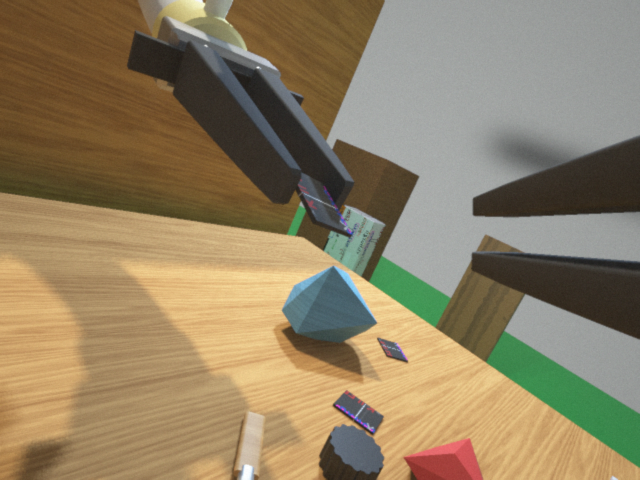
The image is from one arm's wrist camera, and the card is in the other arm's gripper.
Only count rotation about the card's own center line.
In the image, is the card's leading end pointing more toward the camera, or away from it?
toward

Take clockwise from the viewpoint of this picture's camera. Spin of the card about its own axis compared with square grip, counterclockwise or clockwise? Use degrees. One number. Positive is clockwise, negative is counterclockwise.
+13

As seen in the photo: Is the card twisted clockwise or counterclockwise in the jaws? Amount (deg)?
clockwise, 13°

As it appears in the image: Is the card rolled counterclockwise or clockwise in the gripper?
clockwise

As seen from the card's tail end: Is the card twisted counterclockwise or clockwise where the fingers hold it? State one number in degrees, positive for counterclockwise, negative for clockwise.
+13
